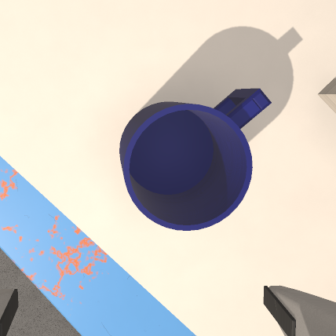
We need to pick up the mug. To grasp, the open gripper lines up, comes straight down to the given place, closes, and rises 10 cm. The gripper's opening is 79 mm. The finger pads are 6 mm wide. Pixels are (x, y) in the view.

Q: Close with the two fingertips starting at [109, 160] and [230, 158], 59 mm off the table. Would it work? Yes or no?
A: No
